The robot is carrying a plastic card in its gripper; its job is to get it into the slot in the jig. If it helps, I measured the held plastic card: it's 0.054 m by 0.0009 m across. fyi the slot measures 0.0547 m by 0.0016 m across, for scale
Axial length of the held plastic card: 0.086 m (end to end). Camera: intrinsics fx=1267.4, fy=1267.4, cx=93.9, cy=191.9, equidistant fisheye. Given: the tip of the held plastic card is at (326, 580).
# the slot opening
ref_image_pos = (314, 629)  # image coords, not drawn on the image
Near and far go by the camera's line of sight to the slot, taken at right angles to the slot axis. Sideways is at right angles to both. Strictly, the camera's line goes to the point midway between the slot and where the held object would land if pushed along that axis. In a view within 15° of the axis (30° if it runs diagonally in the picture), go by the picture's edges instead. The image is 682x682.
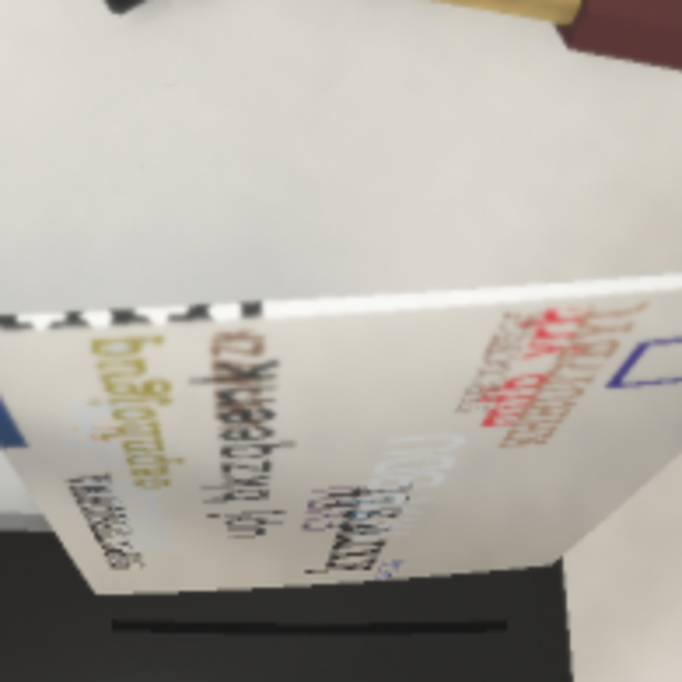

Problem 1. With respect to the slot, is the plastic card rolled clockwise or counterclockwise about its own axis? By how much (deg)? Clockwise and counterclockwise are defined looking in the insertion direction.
3° counterclockwise

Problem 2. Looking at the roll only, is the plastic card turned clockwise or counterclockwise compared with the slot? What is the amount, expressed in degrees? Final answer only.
3° counterclockwise

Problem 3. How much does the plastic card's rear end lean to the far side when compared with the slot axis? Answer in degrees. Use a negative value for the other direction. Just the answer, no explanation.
-8

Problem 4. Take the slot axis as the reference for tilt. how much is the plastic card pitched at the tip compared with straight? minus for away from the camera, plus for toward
-8°

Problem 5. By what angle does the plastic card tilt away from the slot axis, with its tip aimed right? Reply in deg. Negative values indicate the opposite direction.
1

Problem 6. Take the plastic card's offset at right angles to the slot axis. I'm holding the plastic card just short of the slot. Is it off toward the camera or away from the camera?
It's off toward the camera.

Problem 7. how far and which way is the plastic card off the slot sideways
1.7 mm left

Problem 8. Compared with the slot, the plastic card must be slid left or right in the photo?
Right

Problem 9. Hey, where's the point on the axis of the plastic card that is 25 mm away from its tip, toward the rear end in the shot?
(343, 536)

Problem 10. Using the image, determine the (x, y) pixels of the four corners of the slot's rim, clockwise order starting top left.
(118, 619), (502, 620), (502, 631), (117, 631)

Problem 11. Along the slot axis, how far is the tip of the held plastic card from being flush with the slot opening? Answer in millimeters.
25.3 mm

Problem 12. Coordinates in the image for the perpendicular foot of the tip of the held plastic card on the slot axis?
(345, 577)
